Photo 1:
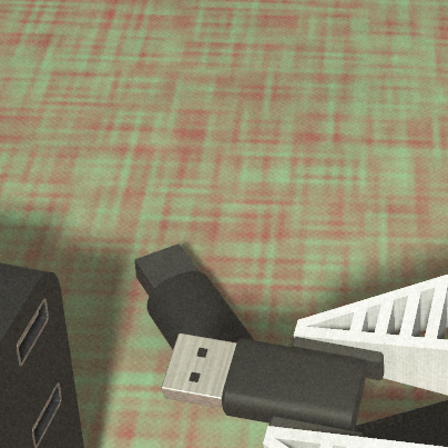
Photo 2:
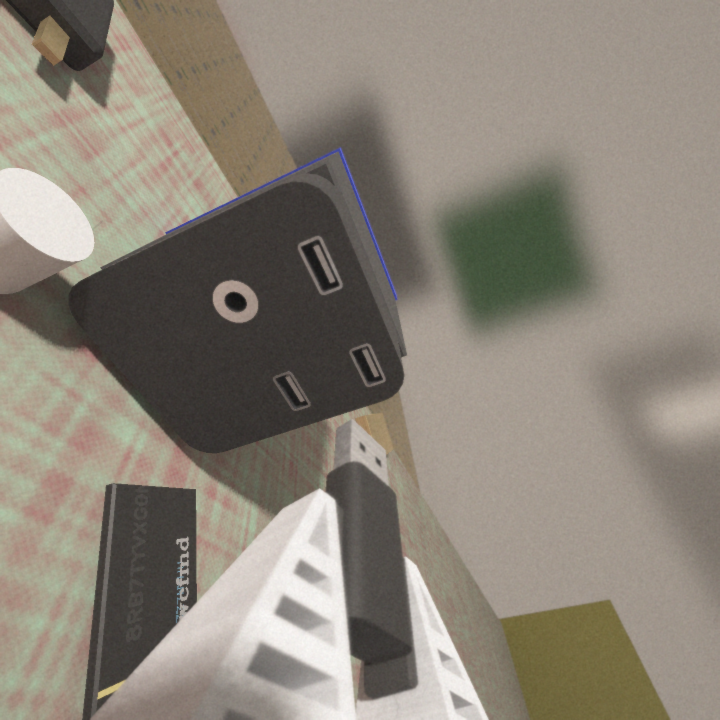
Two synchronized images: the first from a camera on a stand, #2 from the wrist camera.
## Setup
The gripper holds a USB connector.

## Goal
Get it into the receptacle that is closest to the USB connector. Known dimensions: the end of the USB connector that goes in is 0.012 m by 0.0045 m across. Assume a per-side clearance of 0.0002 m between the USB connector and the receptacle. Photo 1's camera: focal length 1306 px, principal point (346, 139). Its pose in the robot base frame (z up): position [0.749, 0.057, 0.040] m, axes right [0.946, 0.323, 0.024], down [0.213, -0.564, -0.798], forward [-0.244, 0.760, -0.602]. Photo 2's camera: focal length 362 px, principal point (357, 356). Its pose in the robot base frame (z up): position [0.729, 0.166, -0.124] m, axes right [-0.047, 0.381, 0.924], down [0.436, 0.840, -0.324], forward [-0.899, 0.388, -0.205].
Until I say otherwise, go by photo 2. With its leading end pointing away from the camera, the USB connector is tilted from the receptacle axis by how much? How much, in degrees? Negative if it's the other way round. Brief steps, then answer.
Leading end at (361, 439)
30 mm back along its center line: (363, 587)
If it were straight, that would be at (361, 586)
The difference has a component of 1.8 px away from the camera
At about 3.6 px/mm, that's 1.8 / 3.6 = 0.5 mm
Its rear end leans asin(0.5 / 30) = 1° that way, so its leading end points toward the camera
So: -1
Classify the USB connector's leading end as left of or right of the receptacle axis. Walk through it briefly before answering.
Leading end at (361, 439), receptacle at (367, 366)
Gap along the axis ≈ 28.0 mm
Pushed straight in, it lands at (361, 368)
Its miss has a component of 6.7 px left
Scale that way ≈ 3.55 px/mm
Offset = 6.7 / 3.55 = 1.9 mm
So: Left
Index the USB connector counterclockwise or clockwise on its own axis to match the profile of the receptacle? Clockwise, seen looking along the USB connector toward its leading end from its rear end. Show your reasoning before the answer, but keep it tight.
Across its leading end, its midline runs from (353, 443) to (369, 434)
Matched to the receptacle, that would run from (351, 442) to (371, 436)
So it's rolled about 16° counterclockwise
So: Clockwise
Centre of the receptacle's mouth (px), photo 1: (32, 331)
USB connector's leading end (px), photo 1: (171, 365)
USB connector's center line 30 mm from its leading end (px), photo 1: (324, 392)
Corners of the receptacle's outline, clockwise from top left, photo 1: (44, 300), (47, 318), (21, 363), (17, 345)
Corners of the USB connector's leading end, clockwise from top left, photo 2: (335, 427), (352, 417), (386, 450), (369, 458)
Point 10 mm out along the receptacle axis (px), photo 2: (368, 387)
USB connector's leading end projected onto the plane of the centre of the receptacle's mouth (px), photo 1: (34, 338)
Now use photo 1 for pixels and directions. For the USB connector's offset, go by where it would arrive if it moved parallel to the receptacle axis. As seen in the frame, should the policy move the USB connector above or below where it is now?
Above
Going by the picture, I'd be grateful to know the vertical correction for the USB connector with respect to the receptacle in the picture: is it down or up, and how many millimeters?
Up, 1.3 mm
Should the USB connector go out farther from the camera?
No
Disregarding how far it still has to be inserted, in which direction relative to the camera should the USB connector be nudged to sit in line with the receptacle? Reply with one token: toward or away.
toward
